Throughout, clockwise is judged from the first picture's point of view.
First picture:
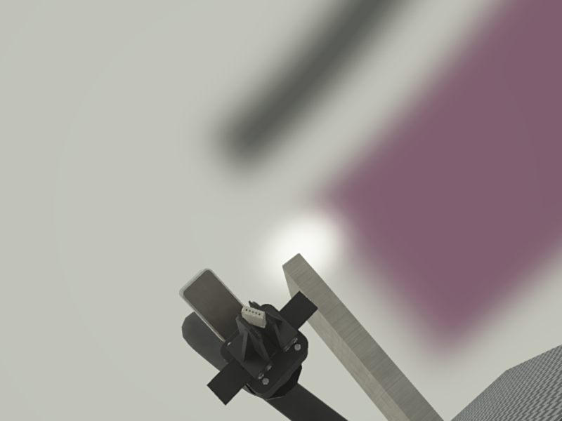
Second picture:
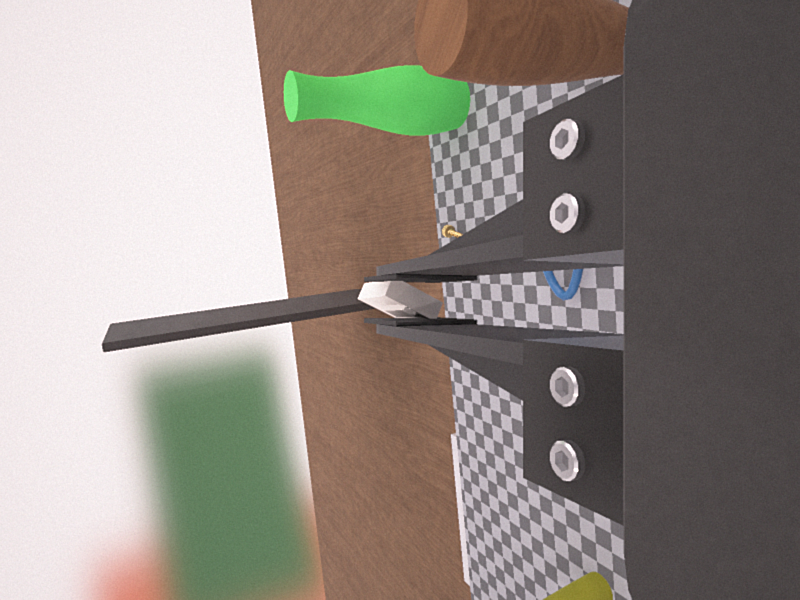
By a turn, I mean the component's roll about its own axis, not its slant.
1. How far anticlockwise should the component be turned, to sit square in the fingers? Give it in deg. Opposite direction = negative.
-25
